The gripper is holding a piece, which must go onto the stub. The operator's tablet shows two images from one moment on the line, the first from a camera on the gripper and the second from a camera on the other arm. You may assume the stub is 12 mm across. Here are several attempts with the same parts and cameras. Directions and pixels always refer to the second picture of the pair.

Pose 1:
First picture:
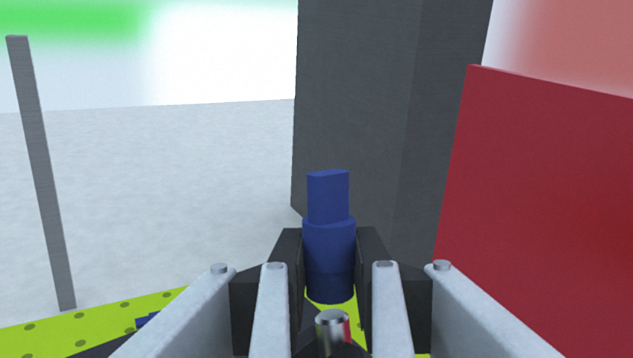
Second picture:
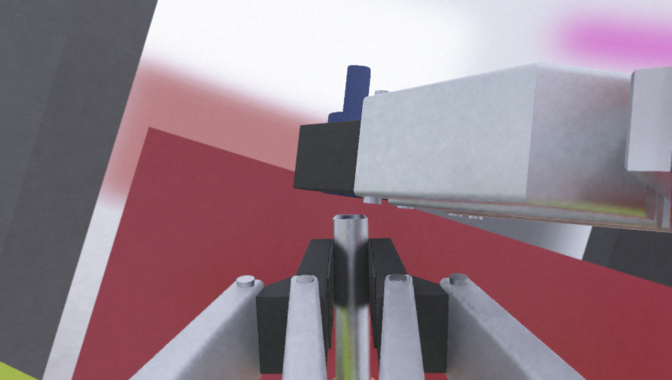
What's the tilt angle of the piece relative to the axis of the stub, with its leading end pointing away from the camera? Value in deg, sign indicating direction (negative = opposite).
-1.3
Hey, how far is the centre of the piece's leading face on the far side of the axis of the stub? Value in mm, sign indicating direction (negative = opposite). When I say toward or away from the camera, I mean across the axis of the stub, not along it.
1
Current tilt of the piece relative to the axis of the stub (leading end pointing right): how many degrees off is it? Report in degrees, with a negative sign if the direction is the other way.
-7.2
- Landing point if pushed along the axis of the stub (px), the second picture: (346, 214)
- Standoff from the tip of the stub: 7 mm

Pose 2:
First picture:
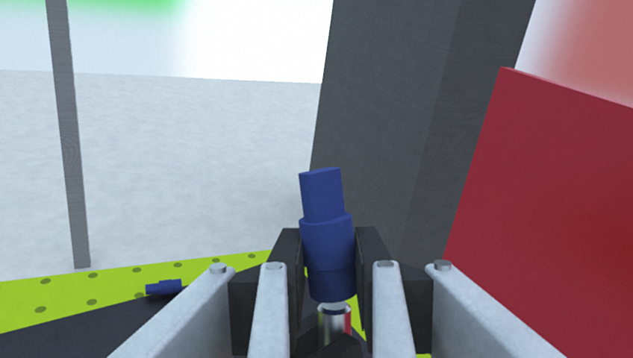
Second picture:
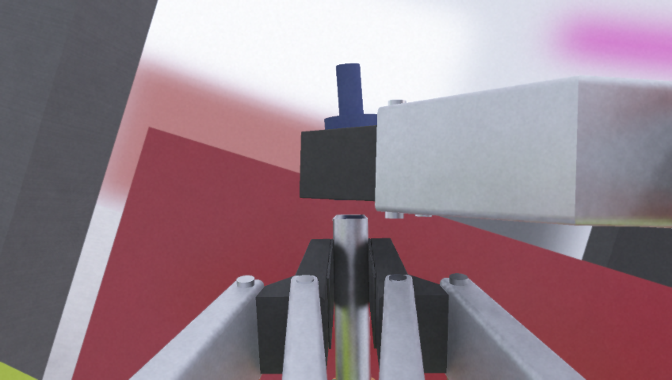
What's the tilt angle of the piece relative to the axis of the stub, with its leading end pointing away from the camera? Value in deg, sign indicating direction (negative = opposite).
4.5
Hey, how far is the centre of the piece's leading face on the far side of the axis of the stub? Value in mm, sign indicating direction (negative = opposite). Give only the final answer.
-2
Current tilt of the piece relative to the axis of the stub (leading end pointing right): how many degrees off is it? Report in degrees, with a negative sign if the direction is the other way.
3.1
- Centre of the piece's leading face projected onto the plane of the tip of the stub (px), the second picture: (357, 214)
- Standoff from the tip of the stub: 6 mm

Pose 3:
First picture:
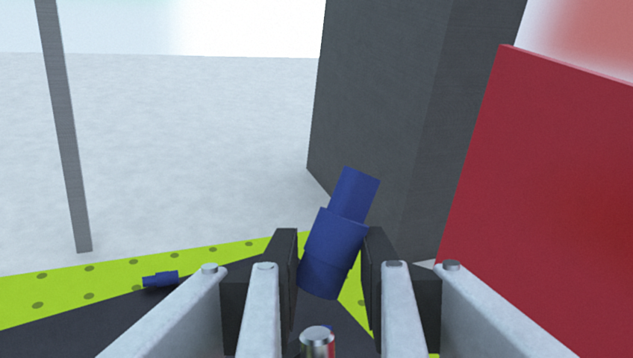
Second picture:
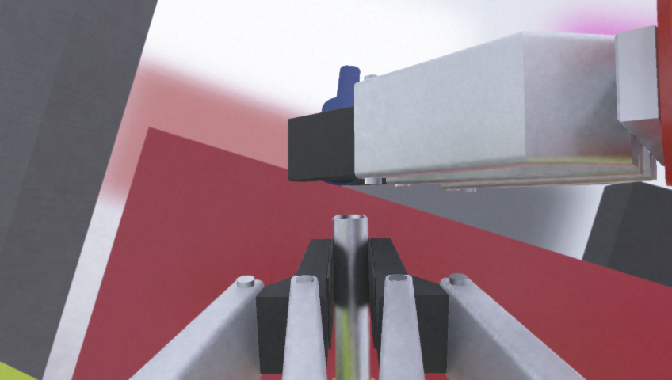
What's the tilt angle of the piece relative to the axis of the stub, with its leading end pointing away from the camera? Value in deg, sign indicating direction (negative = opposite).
-26.2
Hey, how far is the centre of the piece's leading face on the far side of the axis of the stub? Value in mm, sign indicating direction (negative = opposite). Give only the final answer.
3
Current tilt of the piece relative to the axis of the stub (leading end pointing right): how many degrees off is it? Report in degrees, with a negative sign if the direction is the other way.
-6.3
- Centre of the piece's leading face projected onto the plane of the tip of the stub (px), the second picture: (339, 214)
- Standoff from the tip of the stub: 14 mm

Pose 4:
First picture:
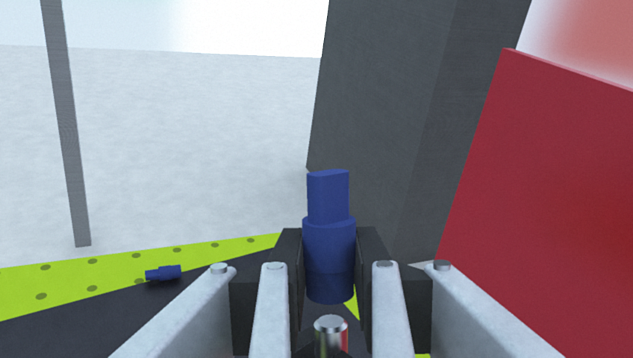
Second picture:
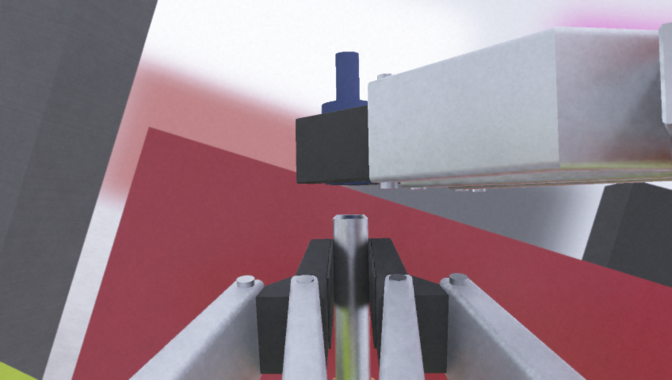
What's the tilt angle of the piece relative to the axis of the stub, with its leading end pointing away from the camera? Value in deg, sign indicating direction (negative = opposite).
0.0
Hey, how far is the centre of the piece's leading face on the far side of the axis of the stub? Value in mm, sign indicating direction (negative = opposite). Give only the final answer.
0
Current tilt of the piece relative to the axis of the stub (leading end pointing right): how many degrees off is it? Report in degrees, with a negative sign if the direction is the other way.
0.0
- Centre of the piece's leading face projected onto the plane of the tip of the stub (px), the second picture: (350, 214)
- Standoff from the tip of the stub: 10 mm
